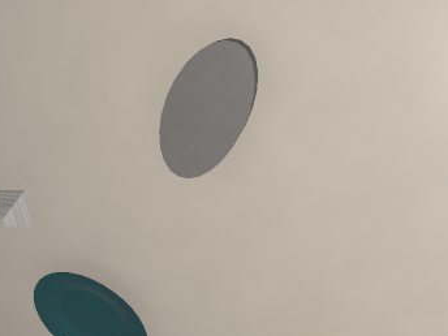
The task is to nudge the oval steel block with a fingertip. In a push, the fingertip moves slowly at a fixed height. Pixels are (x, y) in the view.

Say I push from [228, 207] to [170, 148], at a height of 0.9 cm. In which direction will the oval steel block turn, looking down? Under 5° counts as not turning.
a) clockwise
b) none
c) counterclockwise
a
